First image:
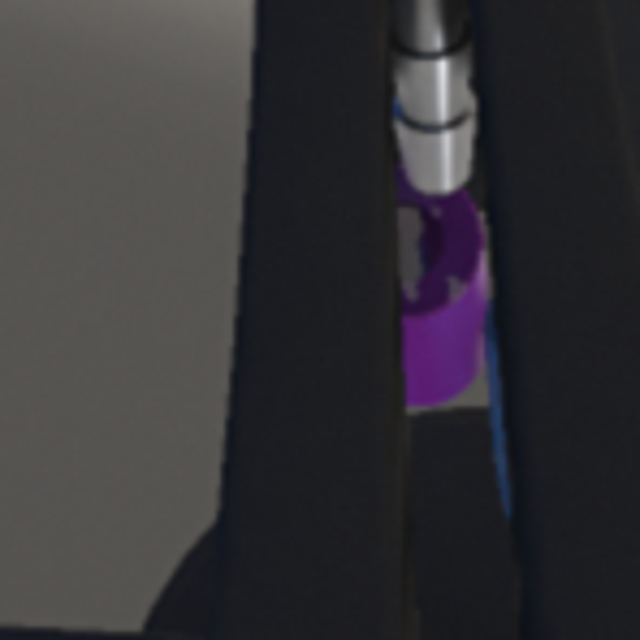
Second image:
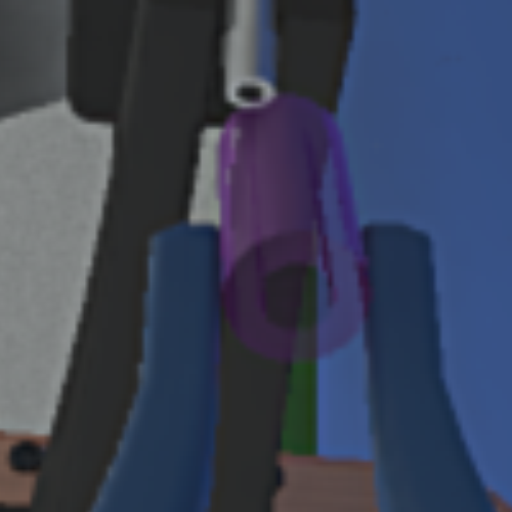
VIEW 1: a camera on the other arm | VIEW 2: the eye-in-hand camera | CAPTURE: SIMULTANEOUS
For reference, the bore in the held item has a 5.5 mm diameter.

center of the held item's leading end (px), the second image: (280, 152)
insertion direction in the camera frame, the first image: [-0.04, -0.79, -0.61]
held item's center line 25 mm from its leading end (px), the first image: (417, 331)
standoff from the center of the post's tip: 6.8 mm
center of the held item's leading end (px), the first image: (401, 240)
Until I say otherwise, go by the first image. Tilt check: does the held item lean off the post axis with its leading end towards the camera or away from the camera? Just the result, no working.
towards
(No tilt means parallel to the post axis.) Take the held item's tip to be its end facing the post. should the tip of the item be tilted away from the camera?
yes
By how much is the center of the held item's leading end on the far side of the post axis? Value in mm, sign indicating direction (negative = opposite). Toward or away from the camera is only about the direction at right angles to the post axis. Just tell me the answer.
0.8
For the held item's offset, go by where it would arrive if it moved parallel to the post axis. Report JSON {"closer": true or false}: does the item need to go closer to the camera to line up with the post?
{"closer": true}
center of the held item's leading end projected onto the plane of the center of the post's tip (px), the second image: (281, 90)
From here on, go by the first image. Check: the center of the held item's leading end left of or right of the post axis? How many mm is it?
left, 2.6 mm
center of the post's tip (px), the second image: (250, 93)
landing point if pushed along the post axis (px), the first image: (396, 165)
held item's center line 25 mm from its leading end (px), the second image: (295, 286)
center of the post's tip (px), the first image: (437, 170)
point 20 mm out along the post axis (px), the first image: (450, 381)
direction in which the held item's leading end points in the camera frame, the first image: [-0.04, -0.40, -0.92]
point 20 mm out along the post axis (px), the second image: (246, 283)
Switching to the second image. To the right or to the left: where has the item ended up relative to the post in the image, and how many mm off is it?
To the right, 2.7 mm
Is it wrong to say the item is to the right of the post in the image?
No
